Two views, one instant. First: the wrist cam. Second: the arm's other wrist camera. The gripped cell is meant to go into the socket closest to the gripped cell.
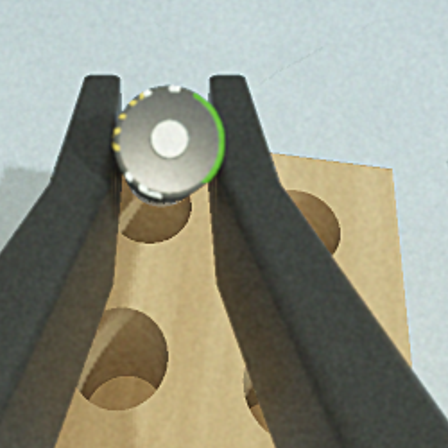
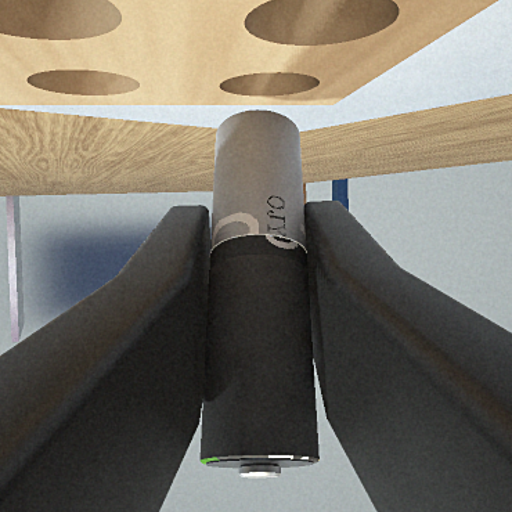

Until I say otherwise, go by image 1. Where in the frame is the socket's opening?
[150, 205]
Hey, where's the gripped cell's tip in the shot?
[161, 168]
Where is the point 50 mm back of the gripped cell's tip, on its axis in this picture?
[169, 139]
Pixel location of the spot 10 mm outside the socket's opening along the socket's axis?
[149, 175]
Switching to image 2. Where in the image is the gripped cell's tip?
[257, 136]
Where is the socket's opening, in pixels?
[269, 85]
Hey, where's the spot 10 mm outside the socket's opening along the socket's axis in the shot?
[271, 146]
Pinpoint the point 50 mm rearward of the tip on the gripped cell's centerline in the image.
[259, 464]
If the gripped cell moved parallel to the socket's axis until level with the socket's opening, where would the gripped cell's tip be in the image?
[256, 90]
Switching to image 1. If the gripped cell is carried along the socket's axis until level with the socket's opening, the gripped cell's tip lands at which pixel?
[161, 192]
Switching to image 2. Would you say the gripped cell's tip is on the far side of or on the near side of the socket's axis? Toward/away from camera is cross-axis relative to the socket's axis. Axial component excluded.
Far side
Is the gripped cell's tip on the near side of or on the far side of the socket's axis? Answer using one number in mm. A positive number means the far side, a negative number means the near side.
3.0
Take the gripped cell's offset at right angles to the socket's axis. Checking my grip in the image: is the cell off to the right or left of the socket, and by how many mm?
Left, 2.2 mm
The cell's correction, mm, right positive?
2.2 mm
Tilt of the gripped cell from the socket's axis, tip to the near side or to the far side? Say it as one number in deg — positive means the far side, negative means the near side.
32
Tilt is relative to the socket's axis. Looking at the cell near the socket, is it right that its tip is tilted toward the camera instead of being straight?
No
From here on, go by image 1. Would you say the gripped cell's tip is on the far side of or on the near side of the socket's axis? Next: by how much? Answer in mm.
Far side, 3.0 mm
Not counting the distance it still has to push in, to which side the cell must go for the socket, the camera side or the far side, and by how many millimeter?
To the camera side, 3.0 mm.
